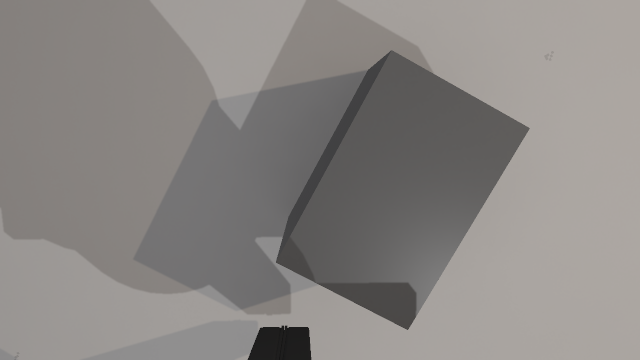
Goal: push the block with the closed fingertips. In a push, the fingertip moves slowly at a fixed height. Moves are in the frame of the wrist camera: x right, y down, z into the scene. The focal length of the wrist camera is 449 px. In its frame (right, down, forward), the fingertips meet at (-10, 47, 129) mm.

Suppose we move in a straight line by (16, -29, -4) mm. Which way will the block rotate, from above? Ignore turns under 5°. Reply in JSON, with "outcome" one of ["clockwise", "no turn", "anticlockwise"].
{"outcome": "no turn"}

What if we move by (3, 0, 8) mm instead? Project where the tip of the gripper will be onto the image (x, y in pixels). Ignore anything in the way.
(298, 332)
